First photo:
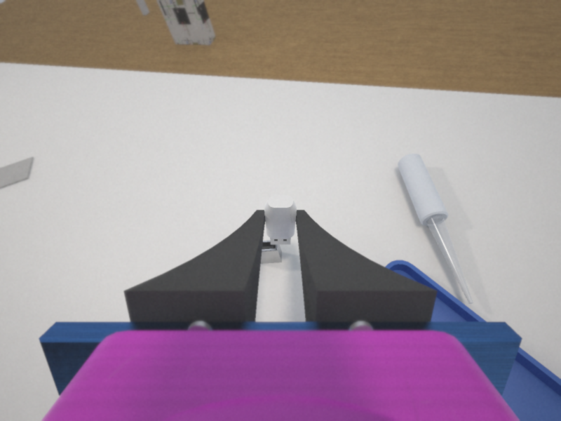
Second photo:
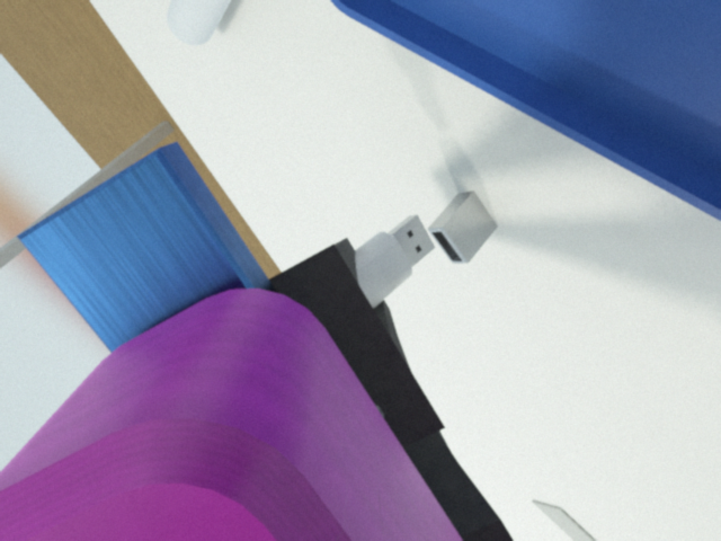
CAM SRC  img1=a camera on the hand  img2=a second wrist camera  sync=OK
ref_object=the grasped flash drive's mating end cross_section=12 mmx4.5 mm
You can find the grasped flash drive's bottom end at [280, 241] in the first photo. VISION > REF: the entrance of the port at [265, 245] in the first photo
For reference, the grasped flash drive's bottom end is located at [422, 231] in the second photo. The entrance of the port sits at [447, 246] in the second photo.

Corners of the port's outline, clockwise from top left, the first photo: [255, 242], [275, 241], [275, 248], [255, 249]
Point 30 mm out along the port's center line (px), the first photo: [254, 219]
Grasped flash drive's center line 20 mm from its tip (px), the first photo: [280, 223]
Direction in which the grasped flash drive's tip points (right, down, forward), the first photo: [0.00, 0.58, 0.82]
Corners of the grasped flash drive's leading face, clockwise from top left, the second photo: [409, 215], [417, 214], [436, 247], [427, 248]
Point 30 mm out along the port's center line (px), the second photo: [389, 315]
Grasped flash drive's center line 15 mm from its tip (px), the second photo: [388, 259]
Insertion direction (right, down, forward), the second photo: [0.62, -0.69, 0.36]
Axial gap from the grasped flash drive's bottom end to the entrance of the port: 0.0039 m
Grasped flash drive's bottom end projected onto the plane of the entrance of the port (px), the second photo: [430, 222]
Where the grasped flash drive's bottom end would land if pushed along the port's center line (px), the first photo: [281, 244]
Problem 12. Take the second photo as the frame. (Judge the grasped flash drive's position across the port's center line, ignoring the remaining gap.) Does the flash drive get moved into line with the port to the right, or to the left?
right
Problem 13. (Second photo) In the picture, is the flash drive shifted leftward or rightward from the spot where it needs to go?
It's shifted leftward.
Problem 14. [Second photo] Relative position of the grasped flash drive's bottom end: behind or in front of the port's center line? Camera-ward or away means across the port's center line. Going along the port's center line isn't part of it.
In front
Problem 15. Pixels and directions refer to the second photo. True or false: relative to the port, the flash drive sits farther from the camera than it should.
False
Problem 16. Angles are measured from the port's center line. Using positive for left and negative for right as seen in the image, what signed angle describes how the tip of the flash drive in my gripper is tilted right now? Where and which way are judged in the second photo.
-8°
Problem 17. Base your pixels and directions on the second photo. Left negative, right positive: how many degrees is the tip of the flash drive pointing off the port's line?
8°
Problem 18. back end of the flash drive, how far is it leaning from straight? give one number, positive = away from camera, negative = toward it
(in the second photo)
-3°
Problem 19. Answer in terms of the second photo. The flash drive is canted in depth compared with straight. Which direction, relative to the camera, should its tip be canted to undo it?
Toward the camera
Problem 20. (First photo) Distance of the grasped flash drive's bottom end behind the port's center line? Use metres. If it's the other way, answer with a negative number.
-0.0032
